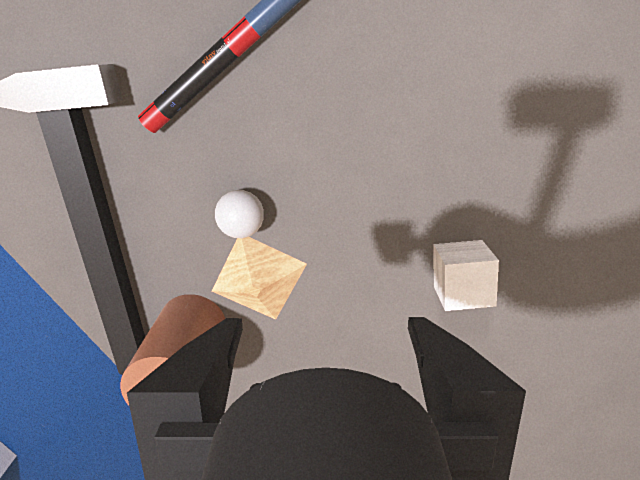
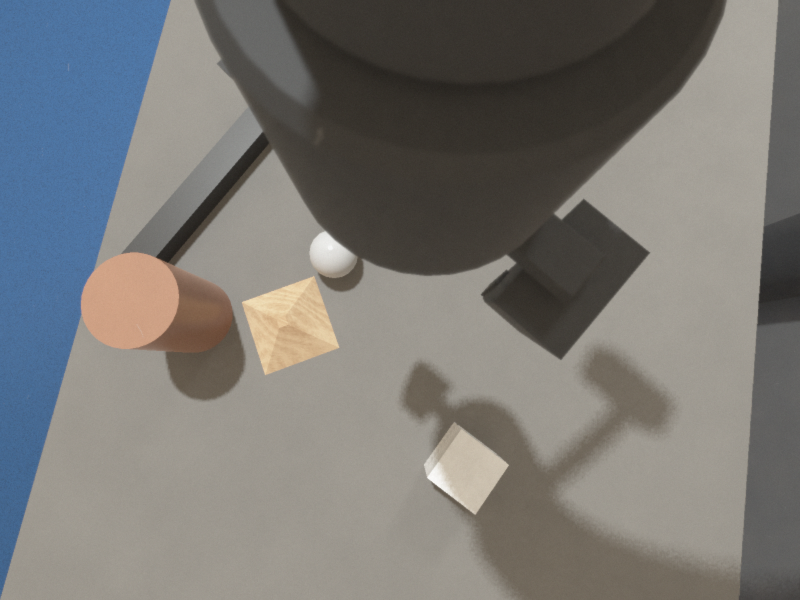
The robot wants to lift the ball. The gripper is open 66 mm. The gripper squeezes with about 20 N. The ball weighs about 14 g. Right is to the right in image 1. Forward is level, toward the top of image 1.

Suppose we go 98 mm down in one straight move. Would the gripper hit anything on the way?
No.
